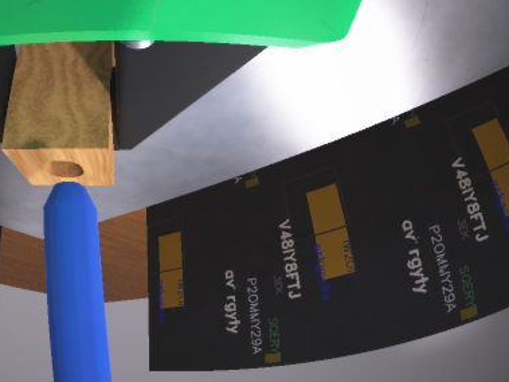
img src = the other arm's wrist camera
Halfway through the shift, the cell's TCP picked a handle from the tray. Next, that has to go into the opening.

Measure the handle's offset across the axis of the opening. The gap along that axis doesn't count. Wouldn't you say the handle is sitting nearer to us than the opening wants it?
Yes
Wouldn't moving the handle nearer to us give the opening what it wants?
No
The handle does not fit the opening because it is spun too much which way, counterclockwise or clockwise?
counterclockwise
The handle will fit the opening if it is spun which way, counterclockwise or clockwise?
clockwise
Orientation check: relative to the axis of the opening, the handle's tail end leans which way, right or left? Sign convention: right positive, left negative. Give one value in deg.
5.0
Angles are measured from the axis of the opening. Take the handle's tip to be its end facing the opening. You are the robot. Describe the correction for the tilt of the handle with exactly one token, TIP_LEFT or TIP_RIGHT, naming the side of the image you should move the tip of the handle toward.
TIP_RIGHT
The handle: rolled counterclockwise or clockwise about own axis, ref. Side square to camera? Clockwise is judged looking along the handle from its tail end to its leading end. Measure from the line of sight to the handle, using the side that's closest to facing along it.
Counterclockwise
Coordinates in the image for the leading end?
[69, 187]
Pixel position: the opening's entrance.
[63, 169]
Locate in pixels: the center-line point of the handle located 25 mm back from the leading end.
[79, 335]
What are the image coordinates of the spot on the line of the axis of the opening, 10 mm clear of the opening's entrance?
[61, 210]
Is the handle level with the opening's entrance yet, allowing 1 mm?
No
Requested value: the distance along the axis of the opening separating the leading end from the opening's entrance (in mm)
10.9 mm
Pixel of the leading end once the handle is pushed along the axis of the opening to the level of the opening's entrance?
[73, 130]
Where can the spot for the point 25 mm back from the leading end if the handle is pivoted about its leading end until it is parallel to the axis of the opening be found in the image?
[65, 335]
